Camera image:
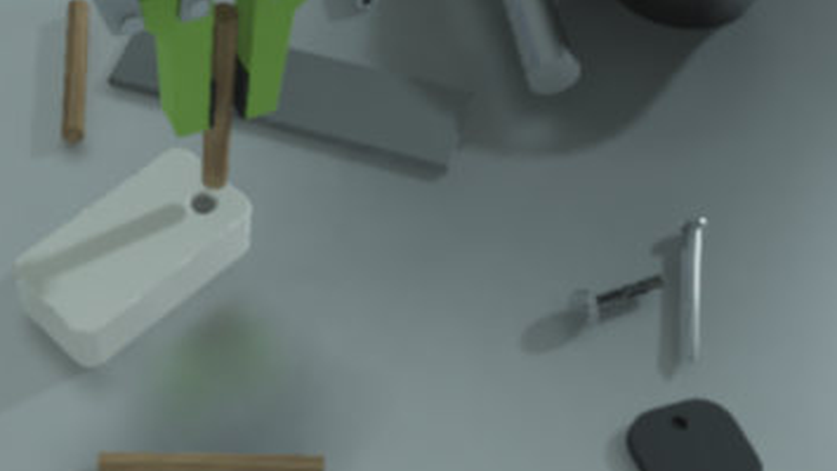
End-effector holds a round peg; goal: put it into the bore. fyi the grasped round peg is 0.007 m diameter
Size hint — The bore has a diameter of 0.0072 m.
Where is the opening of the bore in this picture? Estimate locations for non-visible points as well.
[202, 202]
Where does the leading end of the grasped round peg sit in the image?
[214, 180]
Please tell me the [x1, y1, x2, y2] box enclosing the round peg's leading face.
[201, 170, 227, 189]
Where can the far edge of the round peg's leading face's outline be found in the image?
[214, 170]
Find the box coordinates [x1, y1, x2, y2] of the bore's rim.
[189, 191, 215, 212]
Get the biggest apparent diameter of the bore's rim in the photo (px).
26 px
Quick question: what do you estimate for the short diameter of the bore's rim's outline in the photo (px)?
21 px
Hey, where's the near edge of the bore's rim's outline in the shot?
[202, 212]
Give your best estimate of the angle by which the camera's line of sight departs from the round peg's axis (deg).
42 degrees
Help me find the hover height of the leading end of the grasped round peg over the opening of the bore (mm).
6.5 mm
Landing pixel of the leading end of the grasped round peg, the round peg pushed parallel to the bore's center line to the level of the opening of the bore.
[214, 195]
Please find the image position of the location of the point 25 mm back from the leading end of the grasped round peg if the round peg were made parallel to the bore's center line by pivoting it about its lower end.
[215, 114]
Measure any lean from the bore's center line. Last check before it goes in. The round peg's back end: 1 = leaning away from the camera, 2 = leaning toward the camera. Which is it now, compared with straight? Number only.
1
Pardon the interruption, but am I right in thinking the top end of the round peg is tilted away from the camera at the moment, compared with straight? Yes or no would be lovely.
Yes
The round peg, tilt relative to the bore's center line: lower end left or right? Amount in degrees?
Left, 1 degree
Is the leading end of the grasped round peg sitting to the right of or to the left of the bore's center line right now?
Right
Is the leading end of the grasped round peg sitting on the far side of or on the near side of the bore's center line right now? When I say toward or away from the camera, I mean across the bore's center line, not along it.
Far side
